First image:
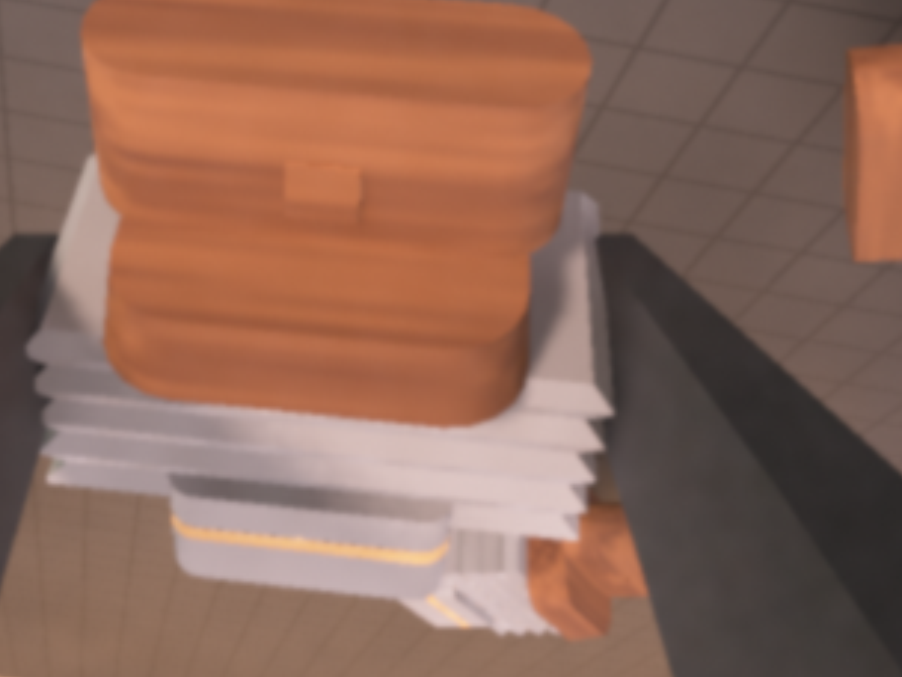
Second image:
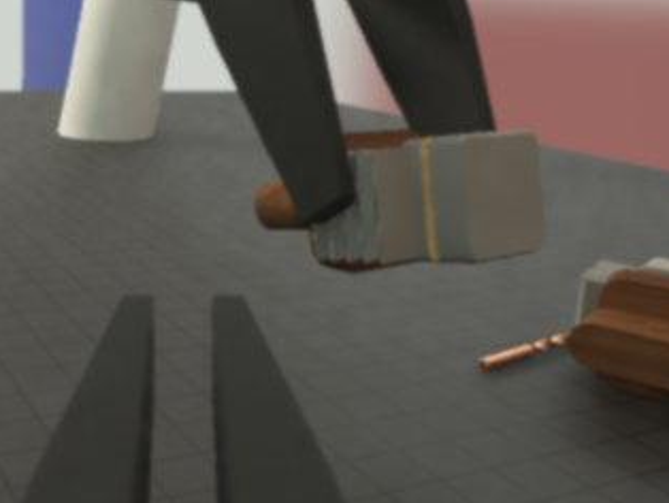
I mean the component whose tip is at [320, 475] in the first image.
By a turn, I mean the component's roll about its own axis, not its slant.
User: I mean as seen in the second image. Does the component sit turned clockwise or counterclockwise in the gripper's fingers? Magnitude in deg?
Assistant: 6° counterclockwise

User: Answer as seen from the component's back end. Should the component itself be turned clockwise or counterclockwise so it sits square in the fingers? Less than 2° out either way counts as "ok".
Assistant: counterclockwise

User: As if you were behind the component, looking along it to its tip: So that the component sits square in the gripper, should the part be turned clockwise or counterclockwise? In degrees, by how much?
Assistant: 6° counterclockwise
